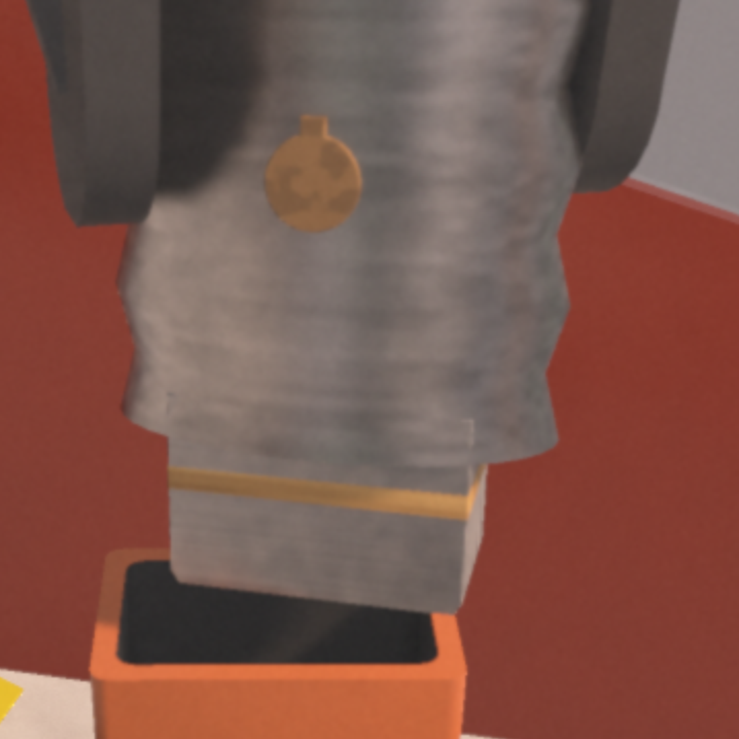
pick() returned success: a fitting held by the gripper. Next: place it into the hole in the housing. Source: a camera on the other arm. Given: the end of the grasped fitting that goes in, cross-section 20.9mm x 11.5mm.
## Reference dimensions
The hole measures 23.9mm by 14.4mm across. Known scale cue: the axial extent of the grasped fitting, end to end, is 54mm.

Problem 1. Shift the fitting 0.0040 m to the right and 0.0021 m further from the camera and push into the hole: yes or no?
No. That move goes the wrong way. Swing the fitting's rear end 6 deg nearer to the camera, pivoting on its tip. Twist it 15 deg anticlockwise, as seen from its rear end. Move the fitting 0.0040 m to the left and 0.0021 m further from the camera. Then push it straight in.
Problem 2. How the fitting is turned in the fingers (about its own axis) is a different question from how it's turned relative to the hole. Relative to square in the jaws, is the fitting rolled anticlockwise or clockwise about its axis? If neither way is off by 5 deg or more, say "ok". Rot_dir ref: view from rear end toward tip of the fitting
clockwise
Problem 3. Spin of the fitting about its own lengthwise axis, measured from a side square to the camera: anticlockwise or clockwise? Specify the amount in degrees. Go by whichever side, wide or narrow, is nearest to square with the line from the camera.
clockwise, 12 deg
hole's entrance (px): x=275, y=609
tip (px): x=329, y=565
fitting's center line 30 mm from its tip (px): x=338, y=157
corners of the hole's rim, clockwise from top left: x=126, y=560, x=420, y=558, x=441, y=664, x=114, y=665
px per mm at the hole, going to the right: 13.0
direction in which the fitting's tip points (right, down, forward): [0.01, 0.91, 0.41]
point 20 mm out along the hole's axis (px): x=276, y=373
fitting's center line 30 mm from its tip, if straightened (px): x=340, y=169
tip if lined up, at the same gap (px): x=275, y=549
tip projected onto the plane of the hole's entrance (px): x=327, y=625
